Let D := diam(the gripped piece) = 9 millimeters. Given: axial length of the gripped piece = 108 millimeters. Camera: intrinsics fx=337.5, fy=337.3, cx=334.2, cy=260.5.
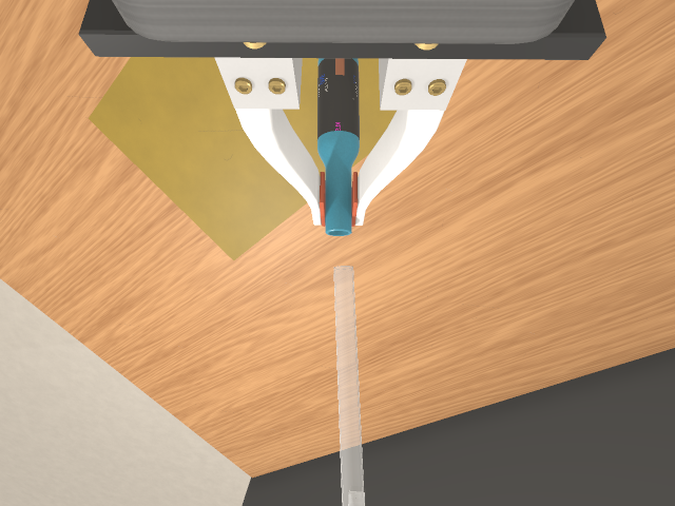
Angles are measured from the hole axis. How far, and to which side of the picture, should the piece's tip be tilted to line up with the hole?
2° to the right
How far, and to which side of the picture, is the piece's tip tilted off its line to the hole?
2° to the left
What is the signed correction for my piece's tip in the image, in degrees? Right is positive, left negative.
2°
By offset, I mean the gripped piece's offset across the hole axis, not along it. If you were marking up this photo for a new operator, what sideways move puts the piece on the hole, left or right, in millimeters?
Left, 2 mm
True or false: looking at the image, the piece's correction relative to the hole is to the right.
False
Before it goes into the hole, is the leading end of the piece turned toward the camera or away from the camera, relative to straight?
away
